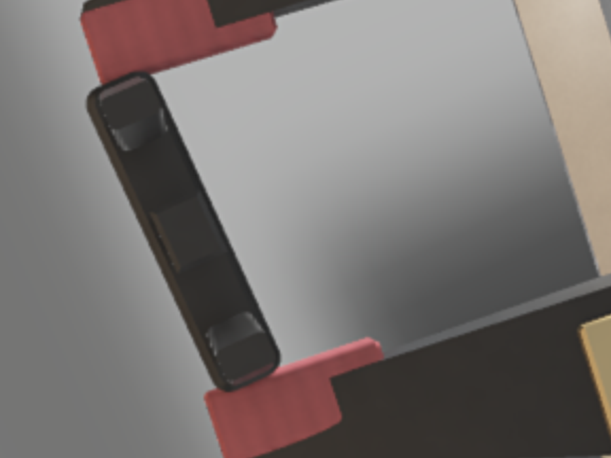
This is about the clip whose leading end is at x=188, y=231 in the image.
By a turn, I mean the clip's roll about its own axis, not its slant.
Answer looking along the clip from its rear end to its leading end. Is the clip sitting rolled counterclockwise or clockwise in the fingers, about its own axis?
clockwise
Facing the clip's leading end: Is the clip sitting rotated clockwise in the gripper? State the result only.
no
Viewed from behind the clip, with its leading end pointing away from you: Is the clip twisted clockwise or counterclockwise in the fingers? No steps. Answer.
clockwise
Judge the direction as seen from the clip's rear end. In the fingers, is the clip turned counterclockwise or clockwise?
clockwise
